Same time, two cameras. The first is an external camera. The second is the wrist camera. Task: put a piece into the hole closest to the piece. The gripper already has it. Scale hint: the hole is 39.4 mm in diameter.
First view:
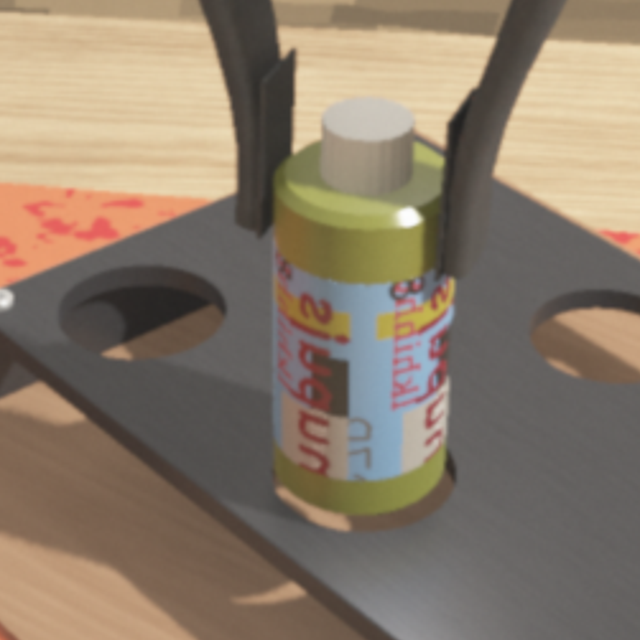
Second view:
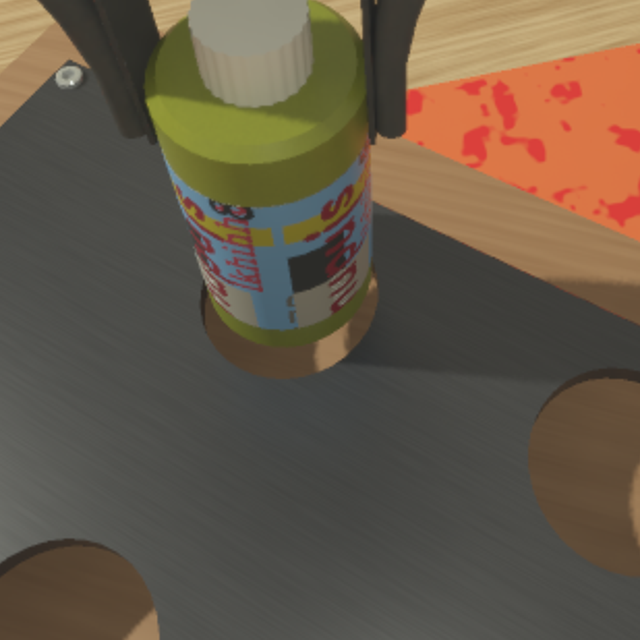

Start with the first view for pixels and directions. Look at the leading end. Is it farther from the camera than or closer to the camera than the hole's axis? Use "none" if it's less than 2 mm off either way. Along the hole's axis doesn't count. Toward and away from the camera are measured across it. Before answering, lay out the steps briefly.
The first view: leading end at x=359, y=467, hole at x=364, y=470
The second view: leading end at x=290, y=272, hole at x=289, y=291
Let g be the gap along the axis, d the offset away from the first view's camera, and s the offset to the right in the first view
s ≈ -1.2 mm
In the first view it looks 0.8 mm out along the axis: 0.78 g + 0.63 d = 0.8
In the second view it looks 3.9 mm out along the axis: 0.45 g - 0.89 d - 0.05 s = 3.9
Solving: g = 3.2 mm, d = -2.7 mm
So: Closer
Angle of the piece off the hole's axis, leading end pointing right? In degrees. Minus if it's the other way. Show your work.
Leading end at x=359, y=467
50 mm back along its center line: x=364, y=269
If it were straight, that would be at x=368, y=270
The difference has a component of 4.0 px left
At about 5.02 px/mm, that's 4.0 / 5.02 = 0.8 mm
Its back end leans asin(0.8 / 50) = 1° that way, so its leading end points right
So: 1
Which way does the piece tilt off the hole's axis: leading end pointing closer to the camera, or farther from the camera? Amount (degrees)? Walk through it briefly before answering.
Leading end at x=359, y=467
50 mm back along its center line: x=364, y=269
If it were straight, that would be at x=368, y=270
The difference has a component of 0.8 px farther from the camera
At about 2.73 px/mm, that's 0.8 / 2.73 = 0.3 mm
Its back end leans asin(0.3 / 50) = 0° that way
So: 0°
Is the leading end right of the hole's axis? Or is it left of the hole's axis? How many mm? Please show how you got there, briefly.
Leading end at x=359, y=467, hole at x=364, y=470
Gap along the axis ≈ 3.2 mm
Pushed straight in, it lands at x=358, y=478
Its miss has a component of 5.8 px left
Scale that way ≈ 4.71 px/mm
Offset = 5.8 / 4.71 = 1.2 mm
So: Left, 1.2 mm
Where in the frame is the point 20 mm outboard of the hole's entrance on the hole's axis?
x=368, y=395
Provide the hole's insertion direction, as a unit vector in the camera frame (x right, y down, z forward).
[-0.09, 0.88, 0.47]
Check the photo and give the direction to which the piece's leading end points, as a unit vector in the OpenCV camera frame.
[-0.07, 0.88, 0.47]
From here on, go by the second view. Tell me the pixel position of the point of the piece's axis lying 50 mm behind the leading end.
x=270, y=143
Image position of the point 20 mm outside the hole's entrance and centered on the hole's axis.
x=280, y=248
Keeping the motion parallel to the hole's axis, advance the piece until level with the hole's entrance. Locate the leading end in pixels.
x=292, y=279
